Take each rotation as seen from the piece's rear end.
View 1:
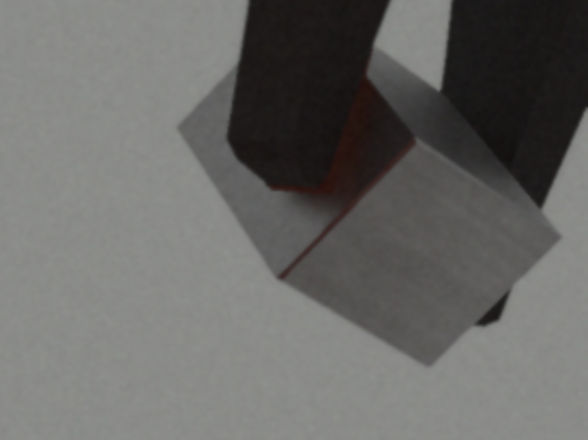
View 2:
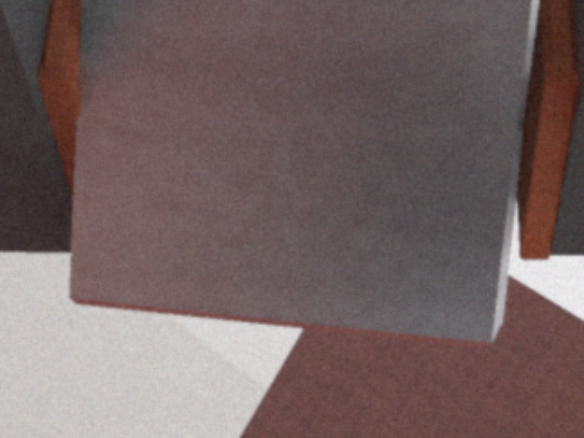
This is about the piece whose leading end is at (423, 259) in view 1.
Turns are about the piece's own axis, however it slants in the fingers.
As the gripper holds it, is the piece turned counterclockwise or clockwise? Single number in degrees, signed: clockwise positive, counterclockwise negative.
7
